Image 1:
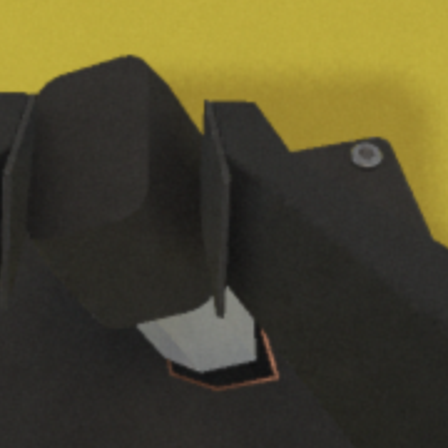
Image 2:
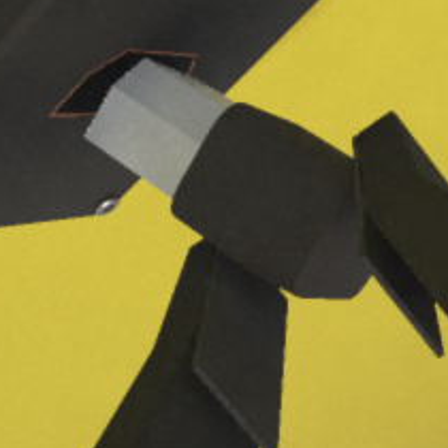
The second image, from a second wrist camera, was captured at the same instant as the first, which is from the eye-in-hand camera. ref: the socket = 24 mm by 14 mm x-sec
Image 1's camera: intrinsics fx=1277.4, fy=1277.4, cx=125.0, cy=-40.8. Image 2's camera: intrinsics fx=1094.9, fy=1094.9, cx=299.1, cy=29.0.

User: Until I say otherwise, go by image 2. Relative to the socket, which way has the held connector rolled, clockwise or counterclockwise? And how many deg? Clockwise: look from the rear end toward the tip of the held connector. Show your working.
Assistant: Across its tip, its midline runs from (126, 147) to (172, 68)
Matched to the socket, that would run from (131, 147) to (167, 67)
So it's rolled about 11° clockwise
Answer: clockwise, 11°
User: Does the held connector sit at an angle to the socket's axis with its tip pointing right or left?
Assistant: left
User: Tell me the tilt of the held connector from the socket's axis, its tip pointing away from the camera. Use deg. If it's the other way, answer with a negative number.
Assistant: 11
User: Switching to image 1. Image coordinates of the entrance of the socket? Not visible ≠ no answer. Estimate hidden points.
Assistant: (207, 314)
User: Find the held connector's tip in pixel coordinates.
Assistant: (207, 295)
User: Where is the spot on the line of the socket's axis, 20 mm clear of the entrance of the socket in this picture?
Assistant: (204, 229)
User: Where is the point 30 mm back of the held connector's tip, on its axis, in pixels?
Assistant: (118, 182)
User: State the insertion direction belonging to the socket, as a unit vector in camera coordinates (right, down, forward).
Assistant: [0.06, 0.76, 0.64]
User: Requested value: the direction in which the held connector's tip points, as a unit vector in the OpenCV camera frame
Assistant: [0.43, 0.66, 0.62]
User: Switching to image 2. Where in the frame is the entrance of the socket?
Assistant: (133, 84)
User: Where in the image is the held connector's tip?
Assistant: (149, 107)
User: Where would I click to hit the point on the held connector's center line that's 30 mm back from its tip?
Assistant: (303, 210)
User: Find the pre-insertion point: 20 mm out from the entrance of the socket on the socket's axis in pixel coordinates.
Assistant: (202, 188)
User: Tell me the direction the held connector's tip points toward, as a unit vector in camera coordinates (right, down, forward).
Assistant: [-0.78, -0.44, 0.45]
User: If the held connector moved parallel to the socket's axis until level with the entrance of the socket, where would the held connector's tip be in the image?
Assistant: (133, 84)
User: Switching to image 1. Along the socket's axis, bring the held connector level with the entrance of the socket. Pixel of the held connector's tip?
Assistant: (207, 314)
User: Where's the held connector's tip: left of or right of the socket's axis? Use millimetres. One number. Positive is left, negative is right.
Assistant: 0.0
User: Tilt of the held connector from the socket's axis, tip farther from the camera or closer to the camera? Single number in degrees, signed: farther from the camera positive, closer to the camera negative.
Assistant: 4
